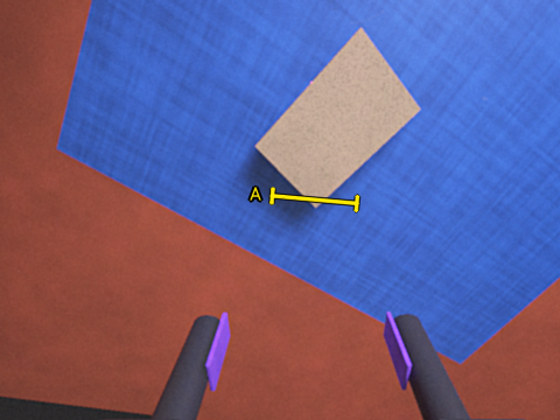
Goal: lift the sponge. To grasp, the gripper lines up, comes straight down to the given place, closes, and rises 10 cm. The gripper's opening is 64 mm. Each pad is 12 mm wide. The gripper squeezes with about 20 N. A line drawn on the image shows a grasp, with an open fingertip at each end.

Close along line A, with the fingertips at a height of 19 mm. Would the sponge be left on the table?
Yes.
